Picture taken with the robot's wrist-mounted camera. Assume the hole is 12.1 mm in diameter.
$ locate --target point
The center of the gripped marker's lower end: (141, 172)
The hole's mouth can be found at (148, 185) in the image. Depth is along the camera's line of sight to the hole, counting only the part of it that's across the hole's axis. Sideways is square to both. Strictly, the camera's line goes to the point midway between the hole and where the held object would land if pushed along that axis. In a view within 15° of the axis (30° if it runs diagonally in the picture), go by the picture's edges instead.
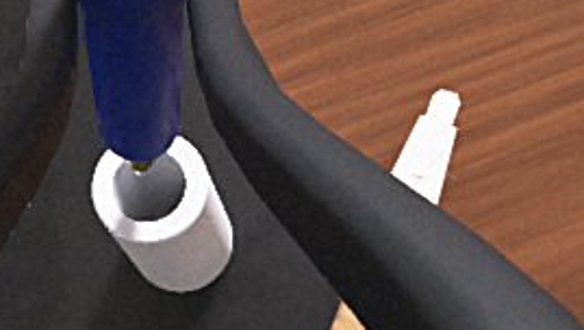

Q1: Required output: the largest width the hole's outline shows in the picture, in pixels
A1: 77
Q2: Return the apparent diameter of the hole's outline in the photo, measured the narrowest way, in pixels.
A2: 72
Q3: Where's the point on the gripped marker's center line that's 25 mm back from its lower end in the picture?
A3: (138, 118)
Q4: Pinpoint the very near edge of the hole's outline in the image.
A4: (167, 216)
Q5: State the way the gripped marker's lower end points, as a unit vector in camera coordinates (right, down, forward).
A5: [0.04, 0.43, 0.90]
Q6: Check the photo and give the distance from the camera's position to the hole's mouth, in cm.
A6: 18.6 cm
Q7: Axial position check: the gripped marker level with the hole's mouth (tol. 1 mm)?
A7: Yes
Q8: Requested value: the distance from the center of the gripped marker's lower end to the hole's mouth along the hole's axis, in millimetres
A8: 0
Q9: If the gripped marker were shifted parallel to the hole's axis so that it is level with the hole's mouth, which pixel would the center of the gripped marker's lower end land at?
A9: (141, 173)
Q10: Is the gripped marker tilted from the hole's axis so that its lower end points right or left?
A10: Left
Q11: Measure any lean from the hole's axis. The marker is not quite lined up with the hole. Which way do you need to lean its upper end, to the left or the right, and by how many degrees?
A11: To the left, 8°
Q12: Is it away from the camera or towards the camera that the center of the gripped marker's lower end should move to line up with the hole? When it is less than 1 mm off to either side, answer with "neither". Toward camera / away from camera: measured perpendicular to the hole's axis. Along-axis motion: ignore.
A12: Towards
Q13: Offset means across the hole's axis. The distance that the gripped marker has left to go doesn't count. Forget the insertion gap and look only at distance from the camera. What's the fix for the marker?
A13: Move it toward the camera.
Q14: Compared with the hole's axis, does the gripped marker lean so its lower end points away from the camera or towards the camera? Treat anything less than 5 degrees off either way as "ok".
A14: Away
